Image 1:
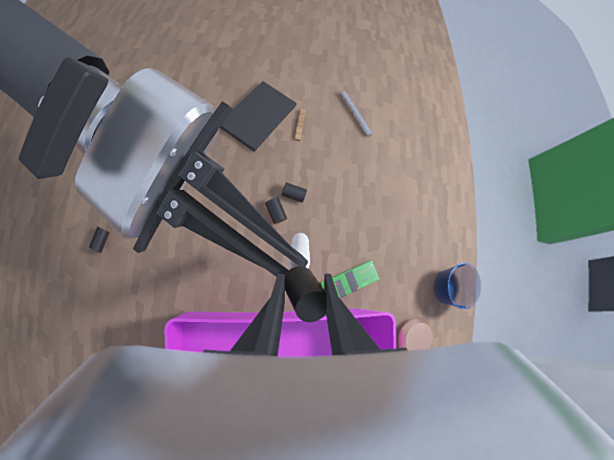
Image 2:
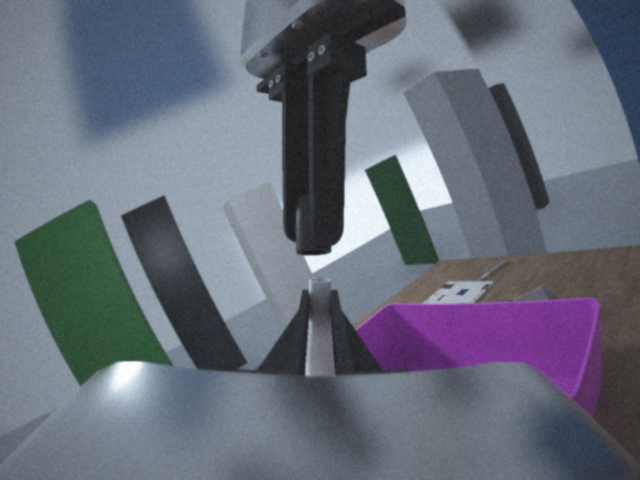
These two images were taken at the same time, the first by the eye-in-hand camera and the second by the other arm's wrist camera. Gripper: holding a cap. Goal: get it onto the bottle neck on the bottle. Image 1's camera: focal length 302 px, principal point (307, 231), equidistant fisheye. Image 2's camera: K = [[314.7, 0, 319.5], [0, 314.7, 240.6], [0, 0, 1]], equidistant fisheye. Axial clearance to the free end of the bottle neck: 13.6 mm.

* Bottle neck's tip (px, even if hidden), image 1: (298, 278)
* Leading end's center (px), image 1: (298, 280)
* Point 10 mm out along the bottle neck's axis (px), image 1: (298, 284)
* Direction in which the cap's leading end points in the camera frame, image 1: [-0.29, -0.33, 0.90]
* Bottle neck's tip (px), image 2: (320, 279)
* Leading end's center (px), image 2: (314, 252)
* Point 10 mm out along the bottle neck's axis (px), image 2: (320, 259)
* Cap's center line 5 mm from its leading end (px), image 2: (313, 242)
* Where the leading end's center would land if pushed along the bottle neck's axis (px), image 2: (314, 280)
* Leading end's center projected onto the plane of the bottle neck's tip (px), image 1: (298, 272)
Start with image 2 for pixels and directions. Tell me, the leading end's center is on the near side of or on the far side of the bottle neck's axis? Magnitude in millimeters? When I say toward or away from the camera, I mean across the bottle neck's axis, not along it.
2 mm to the near side
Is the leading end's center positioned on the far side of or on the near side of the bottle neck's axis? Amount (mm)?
2 mm to the near side
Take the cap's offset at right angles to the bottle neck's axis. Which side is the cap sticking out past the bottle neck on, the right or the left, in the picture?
left
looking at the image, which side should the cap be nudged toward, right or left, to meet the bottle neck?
right
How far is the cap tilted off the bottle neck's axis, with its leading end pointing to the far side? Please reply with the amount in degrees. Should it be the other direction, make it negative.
-19.1
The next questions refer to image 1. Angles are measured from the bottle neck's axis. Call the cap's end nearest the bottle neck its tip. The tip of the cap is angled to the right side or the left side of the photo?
It is angled to the left side.
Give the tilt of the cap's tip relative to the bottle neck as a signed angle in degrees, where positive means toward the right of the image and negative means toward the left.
-17.0°
